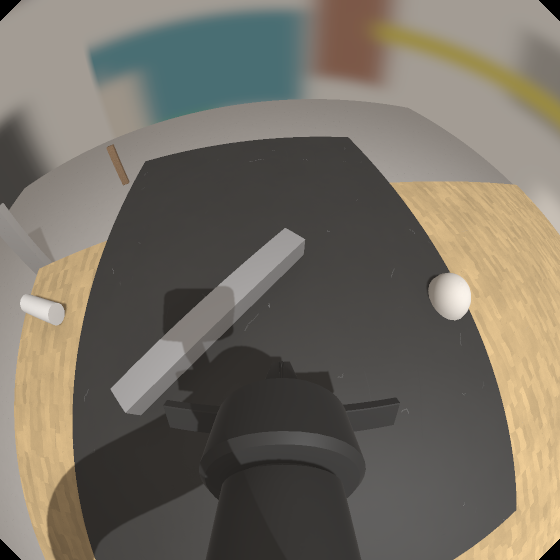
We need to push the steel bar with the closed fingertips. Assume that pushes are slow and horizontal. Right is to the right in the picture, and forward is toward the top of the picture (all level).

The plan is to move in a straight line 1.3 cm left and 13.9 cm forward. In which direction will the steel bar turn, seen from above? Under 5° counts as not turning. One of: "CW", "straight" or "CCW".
CCW

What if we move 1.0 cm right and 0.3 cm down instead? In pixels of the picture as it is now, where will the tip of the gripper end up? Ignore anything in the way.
[294, 364]

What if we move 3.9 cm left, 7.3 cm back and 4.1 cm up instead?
[202, 474]

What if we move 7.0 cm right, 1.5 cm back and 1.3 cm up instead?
[384, 374]
